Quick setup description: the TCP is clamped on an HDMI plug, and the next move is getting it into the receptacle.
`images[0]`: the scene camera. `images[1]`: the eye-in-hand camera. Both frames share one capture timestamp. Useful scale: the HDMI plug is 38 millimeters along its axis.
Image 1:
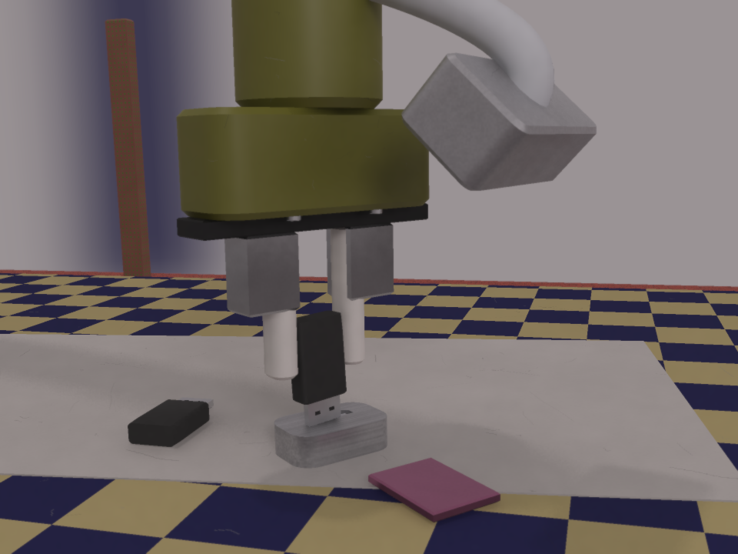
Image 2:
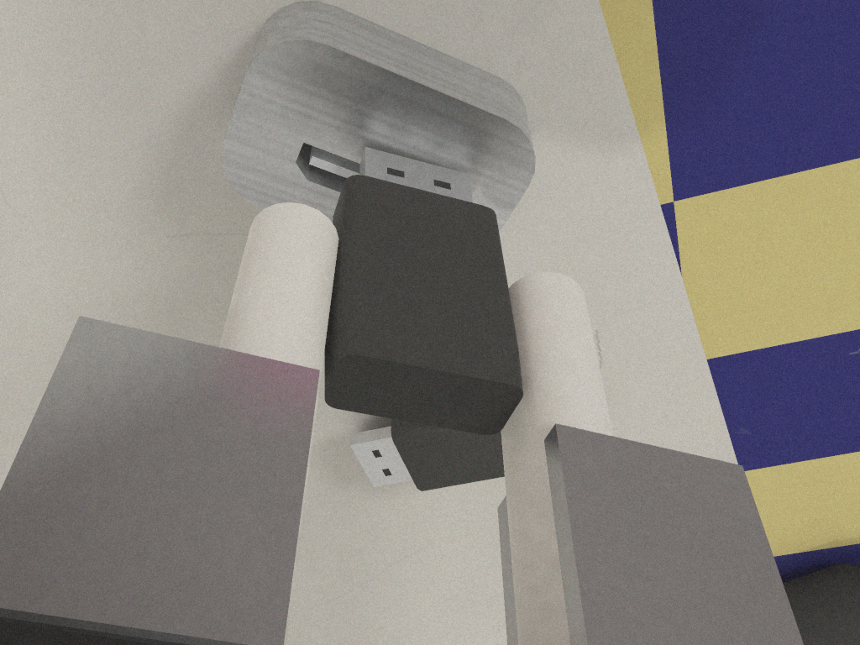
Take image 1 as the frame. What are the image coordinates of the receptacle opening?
[332, 414]

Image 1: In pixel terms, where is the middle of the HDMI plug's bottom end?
[321, 420]

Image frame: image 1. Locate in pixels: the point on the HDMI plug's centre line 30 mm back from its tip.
[316, 339]

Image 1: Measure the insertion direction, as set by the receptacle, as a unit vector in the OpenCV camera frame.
[0.02, 0.99, 0.17]

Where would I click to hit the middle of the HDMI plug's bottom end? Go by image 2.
[412, 173]

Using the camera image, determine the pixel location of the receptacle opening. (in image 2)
[350, 178]

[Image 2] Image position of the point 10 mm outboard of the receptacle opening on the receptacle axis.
[345, 224]

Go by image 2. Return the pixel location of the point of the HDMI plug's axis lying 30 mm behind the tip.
[421, 337]

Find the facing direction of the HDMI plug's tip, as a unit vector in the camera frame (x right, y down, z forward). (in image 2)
[-0.04, -0.70, 0.71]

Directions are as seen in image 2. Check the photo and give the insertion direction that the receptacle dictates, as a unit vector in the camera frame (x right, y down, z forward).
[-0.01, -0.69, 0.73]

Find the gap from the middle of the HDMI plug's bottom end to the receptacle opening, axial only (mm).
0 mm

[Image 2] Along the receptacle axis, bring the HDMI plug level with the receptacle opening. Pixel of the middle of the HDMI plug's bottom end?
[412, 171]

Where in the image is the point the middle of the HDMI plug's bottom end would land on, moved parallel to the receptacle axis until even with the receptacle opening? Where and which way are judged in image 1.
[321, 421]

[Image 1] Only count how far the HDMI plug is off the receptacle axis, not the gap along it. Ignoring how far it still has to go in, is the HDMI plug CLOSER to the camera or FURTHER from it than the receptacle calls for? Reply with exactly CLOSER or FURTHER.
CLOSER

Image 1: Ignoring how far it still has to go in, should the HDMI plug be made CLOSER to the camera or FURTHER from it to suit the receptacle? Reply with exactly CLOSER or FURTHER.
FURTHER

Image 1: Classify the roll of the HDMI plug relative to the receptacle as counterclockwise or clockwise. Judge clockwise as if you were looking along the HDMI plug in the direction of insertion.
counterclockwise

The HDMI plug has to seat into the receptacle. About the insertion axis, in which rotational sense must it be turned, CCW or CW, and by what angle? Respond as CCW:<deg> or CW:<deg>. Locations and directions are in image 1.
CW:6

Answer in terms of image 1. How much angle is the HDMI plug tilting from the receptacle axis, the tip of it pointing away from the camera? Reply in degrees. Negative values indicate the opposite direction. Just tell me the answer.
1

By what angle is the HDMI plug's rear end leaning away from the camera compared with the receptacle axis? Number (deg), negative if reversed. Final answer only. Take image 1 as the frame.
-1

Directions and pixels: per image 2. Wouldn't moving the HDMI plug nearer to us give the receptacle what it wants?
No

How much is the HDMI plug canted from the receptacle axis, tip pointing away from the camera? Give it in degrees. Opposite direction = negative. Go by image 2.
-1
